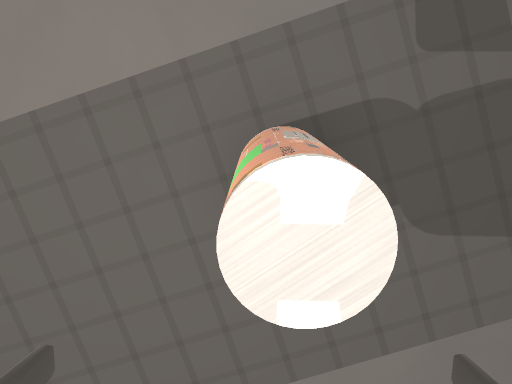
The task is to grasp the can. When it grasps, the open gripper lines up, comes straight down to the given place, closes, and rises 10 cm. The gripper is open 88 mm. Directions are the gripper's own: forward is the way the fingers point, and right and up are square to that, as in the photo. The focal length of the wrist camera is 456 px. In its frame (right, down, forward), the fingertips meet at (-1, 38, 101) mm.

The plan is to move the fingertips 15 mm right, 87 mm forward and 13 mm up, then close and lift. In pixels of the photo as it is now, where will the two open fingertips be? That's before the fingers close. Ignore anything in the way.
(183, 207) and (402, 212)

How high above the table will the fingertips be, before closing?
83 mm

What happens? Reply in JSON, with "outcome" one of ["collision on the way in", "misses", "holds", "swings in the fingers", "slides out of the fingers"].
{"outcome": "holds"}
